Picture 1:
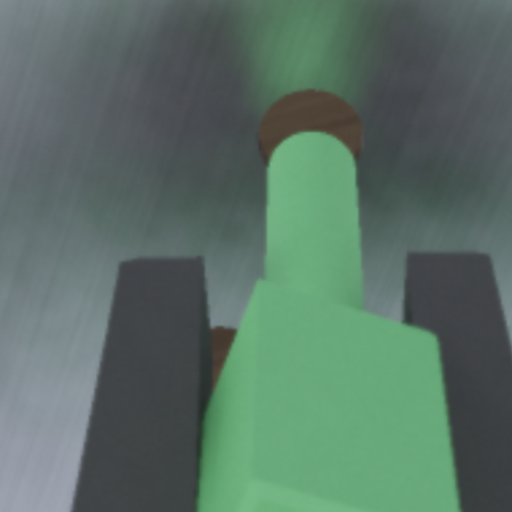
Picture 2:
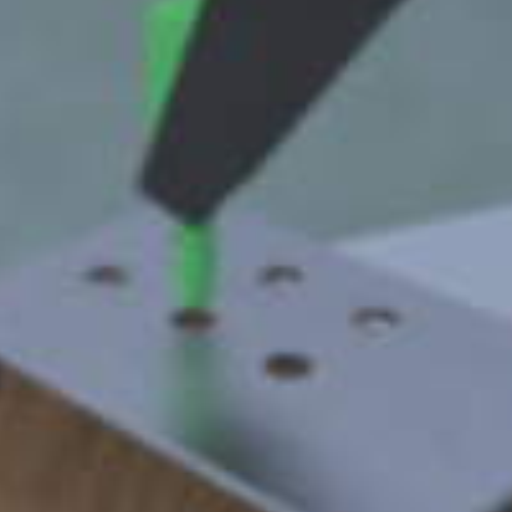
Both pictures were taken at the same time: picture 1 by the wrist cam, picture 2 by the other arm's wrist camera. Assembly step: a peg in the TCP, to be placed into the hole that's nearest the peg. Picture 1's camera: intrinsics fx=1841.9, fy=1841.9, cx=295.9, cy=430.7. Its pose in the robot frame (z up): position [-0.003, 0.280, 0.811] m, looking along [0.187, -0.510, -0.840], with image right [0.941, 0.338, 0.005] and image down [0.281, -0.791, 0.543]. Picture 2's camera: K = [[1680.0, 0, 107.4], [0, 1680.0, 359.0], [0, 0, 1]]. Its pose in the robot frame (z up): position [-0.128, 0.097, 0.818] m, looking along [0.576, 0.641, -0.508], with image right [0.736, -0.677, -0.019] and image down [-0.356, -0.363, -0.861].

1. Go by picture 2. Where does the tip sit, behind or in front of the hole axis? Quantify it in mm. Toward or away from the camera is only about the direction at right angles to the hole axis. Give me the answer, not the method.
0 mm
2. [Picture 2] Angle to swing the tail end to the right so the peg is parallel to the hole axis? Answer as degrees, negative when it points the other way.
0
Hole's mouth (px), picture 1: (310, 139)
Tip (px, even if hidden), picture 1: (311, 168)
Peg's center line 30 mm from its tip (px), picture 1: (316, 447)
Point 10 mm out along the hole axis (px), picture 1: (312, 212)
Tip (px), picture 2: (196, 299)
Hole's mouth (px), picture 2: (193, 319)
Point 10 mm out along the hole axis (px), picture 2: (194, 253)
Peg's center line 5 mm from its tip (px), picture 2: (197, 266)
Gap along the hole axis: 3 mm
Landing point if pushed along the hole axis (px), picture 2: (196, 320)
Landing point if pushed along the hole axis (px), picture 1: (311, 146)
